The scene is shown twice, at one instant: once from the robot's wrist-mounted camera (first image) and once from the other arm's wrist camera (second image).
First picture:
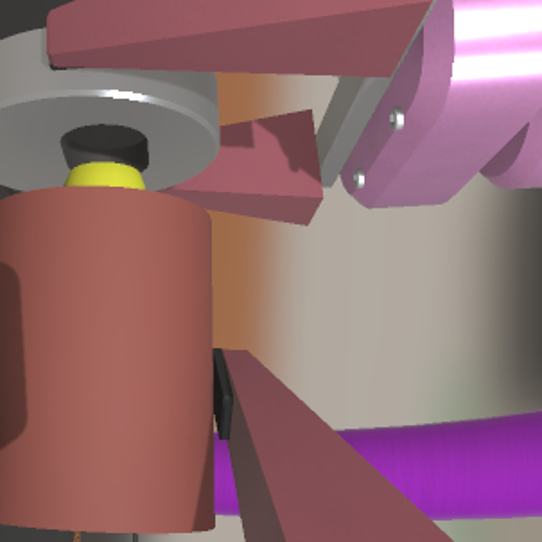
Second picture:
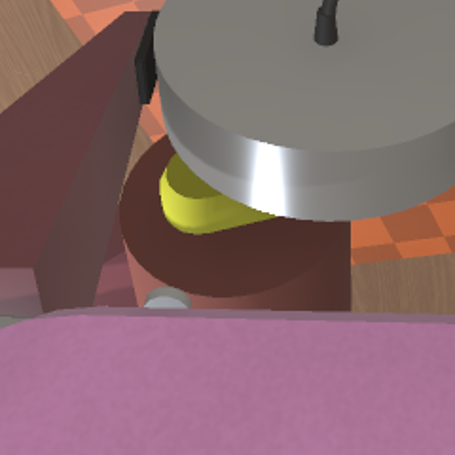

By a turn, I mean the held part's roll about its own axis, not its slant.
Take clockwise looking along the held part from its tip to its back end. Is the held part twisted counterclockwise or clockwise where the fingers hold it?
Counterclockwise
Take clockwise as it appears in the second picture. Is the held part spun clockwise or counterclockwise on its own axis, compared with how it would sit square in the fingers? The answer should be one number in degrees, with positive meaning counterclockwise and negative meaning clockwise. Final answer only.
10.8
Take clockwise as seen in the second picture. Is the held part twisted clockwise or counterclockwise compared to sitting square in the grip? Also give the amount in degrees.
Counterclockwise, 10.8°
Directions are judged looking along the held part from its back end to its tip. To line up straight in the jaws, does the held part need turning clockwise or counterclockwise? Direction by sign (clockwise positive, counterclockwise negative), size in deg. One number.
-10.8
